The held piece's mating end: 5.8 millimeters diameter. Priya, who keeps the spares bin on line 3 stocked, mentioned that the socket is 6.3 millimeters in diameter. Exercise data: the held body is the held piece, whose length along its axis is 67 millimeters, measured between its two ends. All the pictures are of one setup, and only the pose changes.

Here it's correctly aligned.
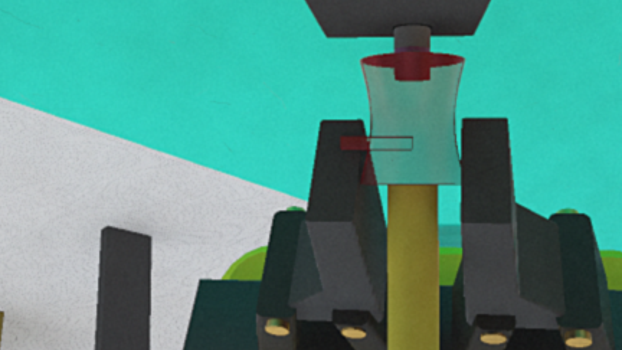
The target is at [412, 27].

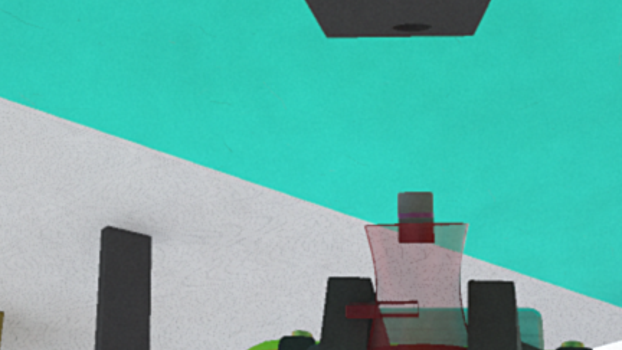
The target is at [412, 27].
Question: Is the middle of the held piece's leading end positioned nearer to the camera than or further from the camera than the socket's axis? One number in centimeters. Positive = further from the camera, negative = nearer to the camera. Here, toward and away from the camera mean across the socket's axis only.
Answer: 0.31

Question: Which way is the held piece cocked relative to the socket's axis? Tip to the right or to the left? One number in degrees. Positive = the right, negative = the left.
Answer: -1

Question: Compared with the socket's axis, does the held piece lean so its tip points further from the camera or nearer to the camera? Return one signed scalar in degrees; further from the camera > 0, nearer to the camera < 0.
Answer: 6
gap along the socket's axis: 2.65 cm

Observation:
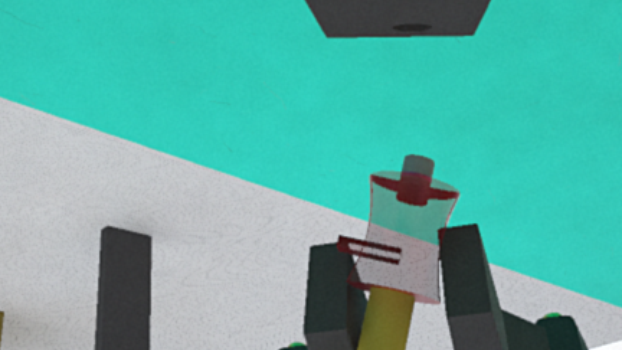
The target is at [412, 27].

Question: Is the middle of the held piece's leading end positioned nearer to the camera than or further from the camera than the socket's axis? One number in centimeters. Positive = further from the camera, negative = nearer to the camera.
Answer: 1.94

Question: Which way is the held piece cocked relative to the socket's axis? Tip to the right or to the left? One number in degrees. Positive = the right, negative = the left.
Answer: 11

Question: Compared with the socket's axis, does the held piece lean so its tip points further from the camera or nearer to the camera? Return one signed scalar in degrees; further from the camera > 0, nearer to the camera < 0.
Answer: 16
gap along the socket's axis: 2.08 cm

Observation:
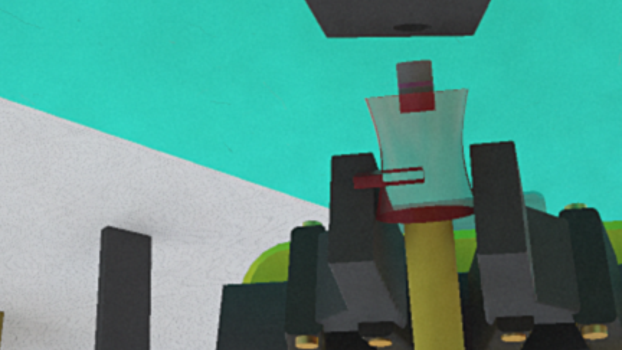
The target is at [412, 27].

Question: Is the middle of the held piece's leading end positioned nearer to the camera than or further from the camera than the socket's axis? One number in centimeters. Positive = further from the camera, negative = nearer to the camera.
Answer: 0.14

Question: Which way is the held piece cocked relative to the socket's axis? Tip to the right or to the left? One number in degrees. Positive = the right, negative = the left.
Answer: -5

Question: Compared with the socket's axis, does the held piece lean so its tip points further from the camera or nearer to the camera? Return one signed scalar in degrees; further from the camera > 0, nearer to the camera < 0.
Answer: -6
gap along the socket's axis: 0.53 cm

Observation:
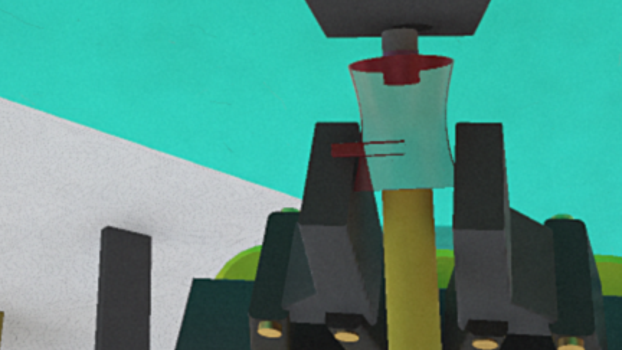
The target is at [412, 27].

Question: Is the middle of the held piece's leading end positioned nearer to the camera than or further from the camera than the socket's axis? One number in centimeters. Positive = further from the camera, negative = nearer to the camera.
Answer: -0.10

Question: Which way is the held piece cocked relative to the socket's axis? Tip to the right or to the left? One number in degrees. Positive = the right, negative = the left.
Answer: -3

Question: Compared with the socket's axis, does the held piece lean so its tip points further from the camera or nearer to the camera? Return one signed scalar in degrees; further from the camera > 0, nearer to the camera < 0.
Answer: 1
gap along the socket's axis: 0.09 cm

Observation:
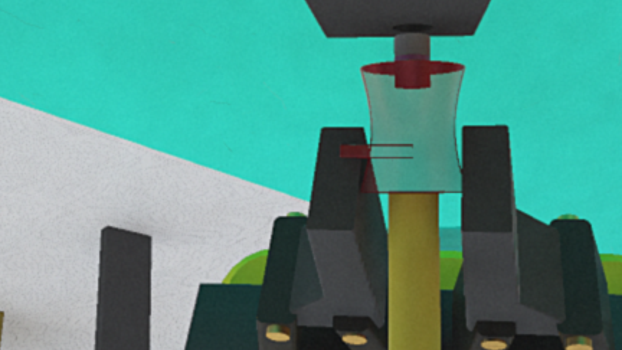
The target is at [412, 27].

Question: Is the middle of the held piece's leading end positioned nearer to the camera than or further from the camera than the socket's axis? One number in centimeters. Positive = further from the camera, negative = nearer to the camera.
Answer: 0.00

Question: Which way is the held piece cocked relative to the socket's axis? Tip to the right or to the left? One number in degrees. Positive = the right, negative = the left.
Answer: 0

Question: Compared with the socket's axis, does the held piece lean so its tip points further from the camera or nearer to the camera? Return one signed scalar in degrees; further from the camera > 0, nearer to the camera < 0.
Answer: 0
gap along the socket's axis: 0.14 cm

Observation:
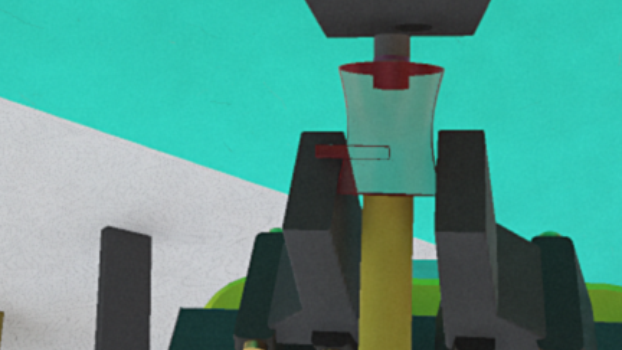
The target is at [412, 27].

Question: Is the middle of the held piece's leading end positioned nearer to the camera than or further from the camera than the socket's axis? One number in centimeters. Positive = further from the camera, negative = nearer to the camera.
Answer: -0.16

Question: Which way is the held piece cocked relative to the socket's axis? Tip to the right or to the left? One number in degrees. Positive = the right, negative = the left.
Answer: 2

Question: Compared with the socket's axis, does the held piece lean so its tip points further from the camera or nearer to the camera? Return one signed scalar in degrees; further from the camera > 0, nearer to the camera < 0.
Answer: 0
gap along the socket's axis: 0.17 cm

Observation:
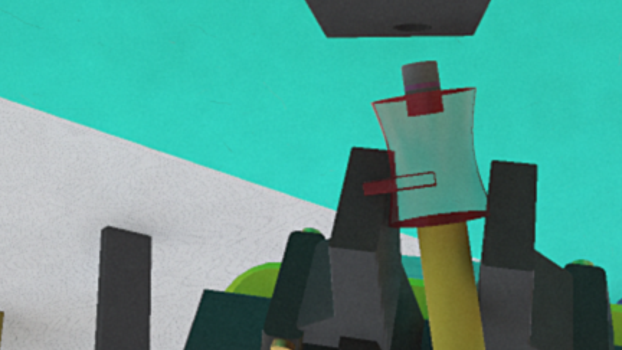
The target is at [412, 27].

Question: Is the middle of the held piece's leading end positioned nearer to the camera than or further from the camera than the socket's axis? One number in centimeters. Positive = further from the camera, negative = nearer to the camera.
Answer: -0.06

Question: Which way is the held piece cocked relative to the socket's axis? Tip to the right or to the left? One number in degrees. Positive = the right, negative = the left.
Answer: -8

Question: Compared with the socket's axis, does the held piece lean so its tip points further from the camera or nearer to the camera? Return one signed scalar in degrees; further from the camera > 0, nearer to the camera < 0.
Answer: -3
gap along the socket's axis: 0.59 cm
